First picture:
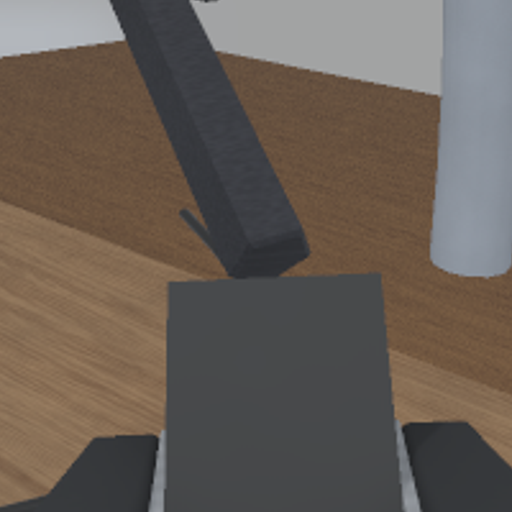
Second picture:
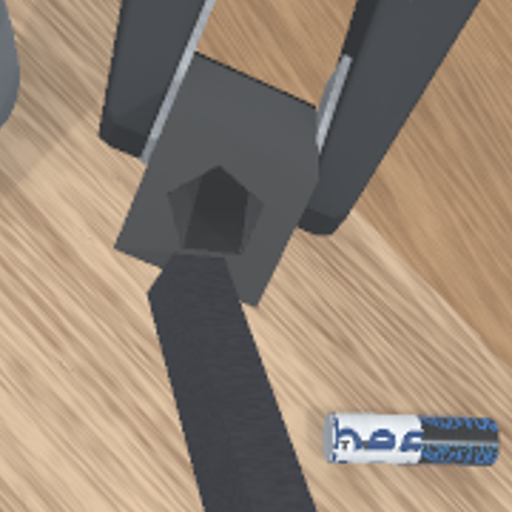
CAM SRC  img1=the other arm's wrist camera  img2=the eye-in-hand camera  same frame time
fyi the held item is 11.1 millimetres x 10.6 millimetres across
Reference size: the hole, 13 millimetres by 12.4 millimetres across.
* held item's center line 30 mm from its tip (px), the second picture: (240, 444)
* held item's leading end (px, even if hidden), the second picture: (189, 282)
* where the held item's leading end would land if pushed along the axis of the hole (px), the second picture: (195, 256)
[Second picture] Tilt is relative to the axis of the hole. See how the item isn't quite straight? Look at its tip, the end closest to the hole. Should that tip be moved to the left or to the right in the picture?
Right
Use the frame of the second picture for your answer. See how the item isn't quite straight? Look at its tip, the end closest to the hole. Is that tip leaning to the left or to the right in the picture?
Left
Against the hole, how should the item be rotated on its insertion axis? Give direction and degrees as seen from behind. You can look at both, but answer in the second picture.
Clockwise 27.3°
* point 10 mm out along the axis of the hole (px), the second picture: (208, 241)
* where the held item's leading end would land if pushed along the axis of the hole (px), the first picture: (276, 331)
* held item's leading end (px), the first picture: (273, 260)
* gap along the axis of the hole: 9.0 mm
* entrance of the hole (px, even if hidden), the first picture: (275, 312)
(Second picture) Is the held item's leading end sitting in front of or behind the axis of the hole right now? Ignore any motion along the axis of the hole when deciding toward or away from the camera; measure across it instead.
behind
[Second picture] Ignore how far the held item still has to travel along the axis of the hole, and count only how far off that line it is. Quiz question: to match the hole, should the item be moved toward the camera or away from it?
Toward it
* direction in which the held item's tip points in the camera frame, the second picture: [-0.26, -0.62, 0.74]
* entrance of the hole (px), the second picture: (214, 214)
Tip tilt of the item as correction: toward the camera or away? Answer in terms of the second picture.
As correction, the tip should be tilted 10.4° away from the camera.
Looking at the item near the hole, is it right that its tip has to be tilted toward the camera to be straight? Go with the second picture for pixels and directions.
No
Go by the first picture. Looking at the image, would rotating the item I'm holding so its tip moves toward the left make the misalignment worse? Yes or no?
No
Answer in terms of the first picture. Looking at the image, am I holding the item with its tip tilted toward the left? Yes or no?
No
